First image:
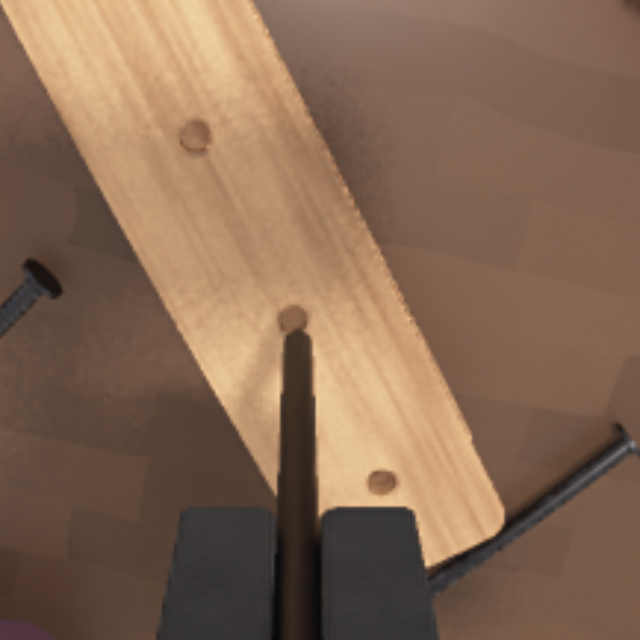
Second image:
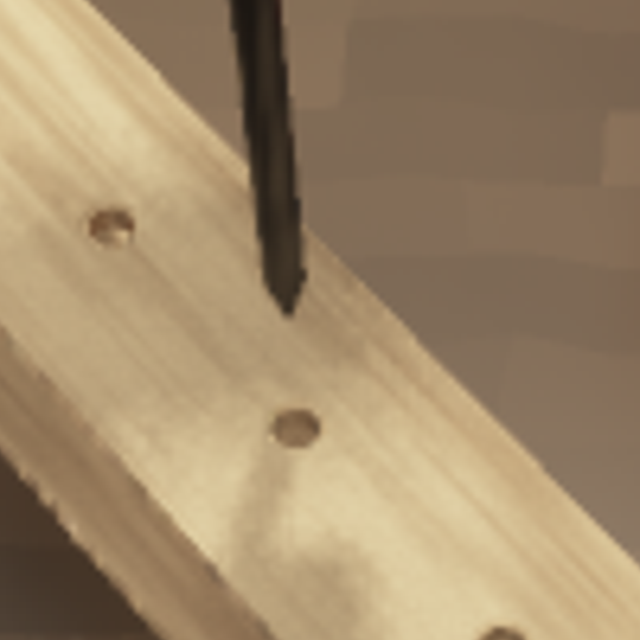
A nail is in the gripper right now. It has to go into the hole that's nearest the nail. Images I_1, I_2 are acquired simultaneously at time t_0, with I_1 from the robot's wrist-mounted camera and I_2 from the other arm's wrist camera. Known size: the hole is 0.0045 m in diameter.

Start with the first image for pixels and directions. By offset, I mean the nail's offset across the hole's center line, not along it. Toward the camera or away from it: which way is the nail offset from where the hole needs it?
Toward
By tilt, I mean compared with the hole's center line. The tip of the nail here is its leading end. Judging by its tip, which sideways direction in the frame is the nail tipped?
Right
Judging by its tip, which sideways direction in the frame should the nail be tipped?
Left
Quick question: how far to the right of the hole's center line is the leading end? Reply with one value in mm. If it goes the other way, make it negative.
+0.5
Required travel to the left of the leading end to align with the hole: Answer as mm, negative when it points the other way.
+0.5
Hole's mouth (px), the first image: [293, 321]
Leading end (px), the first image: [297, 329]
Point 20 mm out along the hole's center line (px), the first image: [299, 375]
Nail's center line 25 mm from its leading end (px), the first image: [297, 407]
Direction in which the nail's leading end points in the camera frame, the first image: [0.00, -0.20, 0.98]
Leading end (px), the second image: [288, 317]
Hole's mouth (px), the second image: [296, 424]
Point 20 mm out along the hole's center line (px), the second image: [292, 291]
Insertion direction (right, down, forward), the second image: [-0.02, 0.45, 0.89]
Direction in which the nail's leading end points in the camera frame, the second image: [0.03, 0.44, 0.90]
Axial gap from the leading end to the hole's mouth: 12.1 mm
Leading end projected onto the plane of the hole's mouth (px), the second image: [291, 396]
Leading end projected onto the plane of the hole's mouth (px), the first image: [294, 300]
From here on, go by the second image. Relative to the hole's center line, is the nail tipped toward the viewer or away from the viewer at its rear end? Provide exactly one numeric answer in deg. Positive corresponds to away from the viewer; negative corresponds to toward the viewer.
0
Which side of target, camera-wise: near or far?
Far.
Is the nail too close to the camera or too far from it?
Too far
